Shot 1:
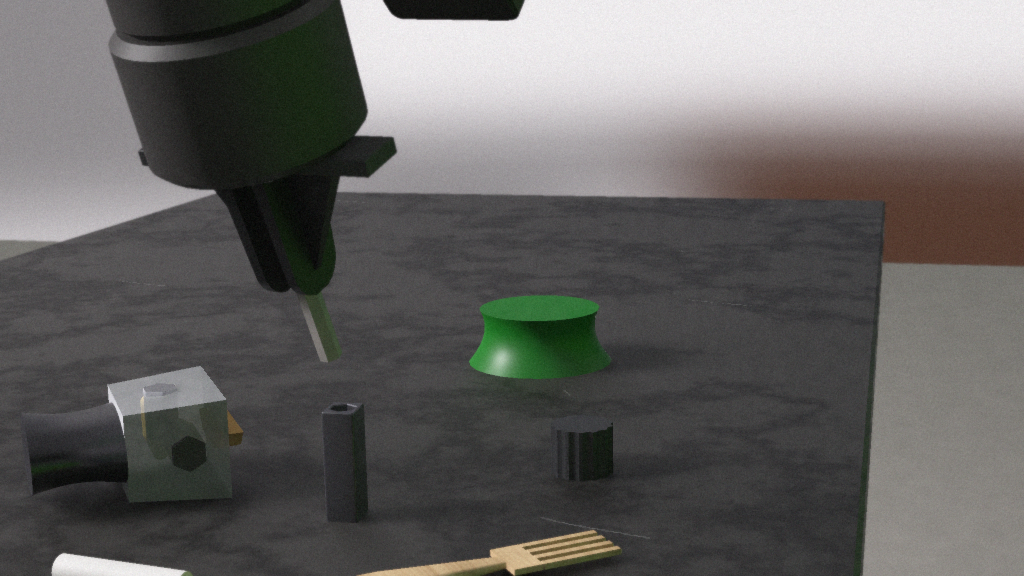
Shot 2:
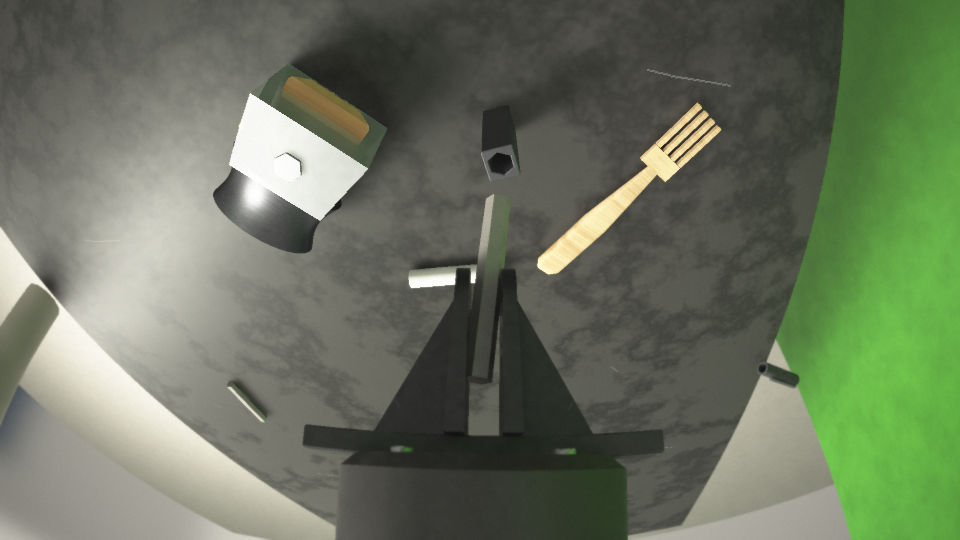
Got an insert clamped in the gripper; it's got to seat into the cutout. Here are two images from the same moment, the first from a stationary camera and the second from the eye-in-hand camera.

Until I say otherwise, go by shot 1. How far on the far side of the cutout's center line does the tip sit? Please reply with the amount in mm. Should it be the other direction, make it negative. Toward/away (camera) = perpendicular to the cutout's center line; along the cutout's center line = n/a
-2

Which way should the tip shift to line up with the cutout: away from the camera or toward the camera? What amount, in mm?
Away, 2 mm

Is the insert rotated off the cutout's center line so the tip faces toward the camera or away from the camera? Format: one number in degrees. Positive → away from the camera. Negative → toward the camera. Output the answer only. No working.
12

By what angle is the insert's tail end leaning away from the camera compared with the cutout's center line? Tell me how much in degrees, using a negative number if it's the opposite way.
-12

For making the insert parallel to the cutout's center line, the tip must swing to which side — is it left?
Yes

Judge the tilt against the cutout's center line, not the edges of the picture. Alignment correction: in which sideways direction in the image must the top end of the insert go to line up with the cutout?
Right

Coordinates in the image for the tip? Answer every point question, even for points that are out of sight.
[331, 356]

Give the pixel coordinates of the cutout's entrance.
[342, 407]

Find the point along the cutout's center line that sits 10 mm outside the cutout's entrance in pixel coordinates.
[341, 379]

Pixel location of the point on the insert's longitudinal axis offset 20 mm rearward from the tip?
[313, 305]

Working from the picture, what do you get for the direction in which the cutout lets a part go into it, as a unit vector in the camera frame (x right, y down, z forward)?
[0.02, 0.98, 0.20]

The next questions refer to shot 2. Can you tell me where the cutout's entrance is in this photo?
[501, 164]

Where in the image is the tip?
[498, 201]

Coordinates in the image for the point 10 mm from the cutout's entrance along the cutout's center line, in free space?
[501, 178]

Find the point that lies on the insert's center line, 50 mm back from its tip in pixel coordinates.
[481, 347]

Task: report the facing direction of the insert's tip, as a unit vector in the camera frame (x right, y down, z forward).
[0.11, -0.86, 0.49]

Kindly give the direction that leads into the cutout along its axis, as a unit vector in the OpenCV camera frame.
[0.02, -0.67, 0.74]

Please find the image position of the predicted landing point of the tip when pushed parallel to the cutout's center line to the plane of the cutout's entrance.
[497, 172]

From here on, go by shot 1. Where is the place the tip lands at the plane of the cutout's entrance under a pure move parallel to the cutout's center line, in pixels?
[333, 409]

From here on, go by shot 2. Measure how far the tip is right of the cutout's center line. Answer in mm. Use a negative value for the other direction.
-1

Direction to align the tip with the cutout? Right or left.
Right
